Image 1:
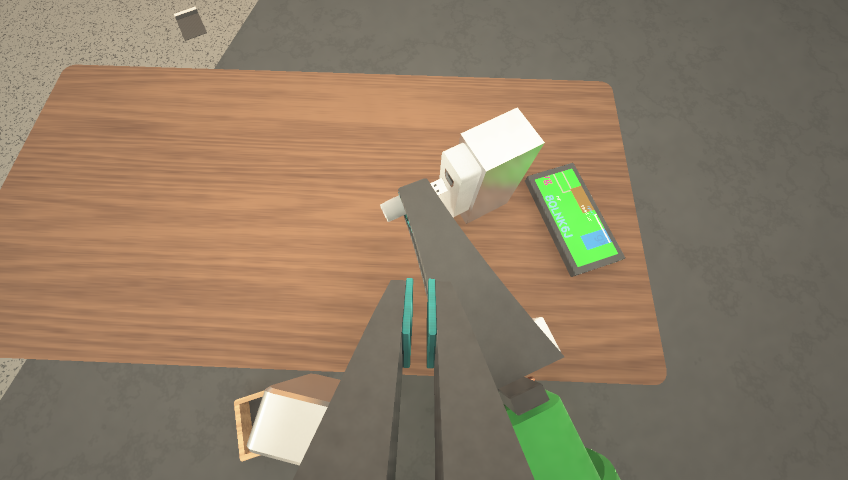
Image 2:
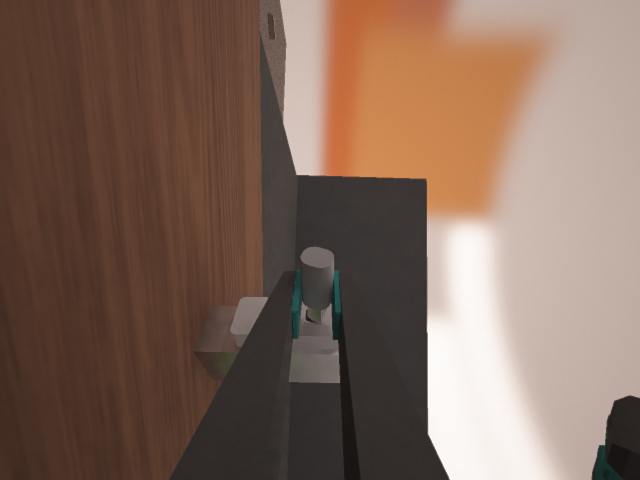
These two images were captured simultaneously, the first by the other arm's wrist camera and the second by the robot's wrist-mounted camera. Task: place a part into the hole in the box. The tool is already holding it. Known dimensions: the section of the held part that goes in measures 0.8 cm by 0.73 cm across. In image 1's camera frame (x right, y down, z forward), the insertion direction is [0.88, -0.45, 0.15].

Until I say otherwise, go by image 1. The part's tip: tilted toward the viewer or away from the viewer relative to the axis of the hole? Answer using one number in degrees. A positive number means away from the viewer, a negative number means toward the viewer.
-1
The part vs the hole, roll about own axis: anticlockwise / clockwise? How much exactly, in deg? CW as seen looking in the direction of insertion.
21 deg clockwise
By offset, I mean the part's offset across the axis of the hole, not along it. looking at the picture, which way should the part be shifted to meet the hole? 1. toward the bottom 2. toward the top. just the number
2
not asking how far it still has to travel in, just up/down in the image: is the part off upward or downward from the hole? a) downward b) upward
a
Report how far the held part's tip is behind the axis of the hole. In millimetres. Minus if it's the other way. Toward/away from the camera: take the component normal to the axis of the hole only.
-3
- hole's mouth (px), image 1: (449, 178)
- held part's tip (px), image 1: (443, 185)
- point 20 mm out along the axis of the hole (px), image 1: (419, 193)
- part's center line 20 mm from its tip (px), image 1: (413, 199)
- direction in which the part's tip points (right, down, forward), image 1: [0.89, -0.44, 0.13]
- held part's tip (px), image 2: (316, 314)
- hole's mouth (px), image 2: (313, 315)
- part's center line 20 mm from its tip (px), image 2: (317, 288)
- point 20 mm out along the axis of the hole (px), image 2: (313, 290)
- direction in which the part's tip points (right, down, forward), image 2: [-0.02, 0.77, 0.63]
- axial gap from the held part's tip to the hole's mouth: 5 mm
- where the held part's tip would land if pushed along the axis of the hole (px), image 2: (316, 320)
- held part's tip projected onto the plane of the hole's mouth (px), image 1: (451, 181)
